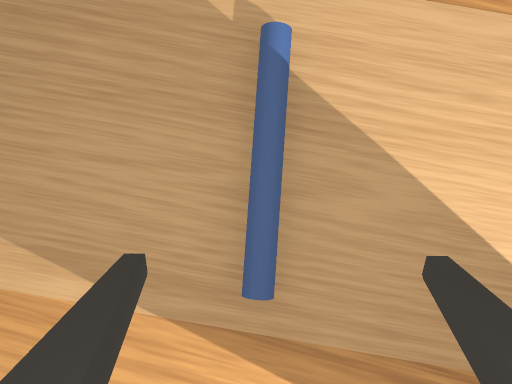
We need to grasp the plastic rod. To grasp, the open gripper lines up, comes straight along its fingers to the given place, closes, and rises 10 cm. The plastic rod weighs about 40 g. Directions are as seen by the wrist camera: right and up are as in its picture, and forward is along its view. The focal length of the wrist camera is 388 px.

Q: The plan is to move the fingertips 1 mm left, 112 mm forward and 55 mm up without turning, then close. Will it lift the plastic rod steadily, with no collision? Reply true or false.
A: true
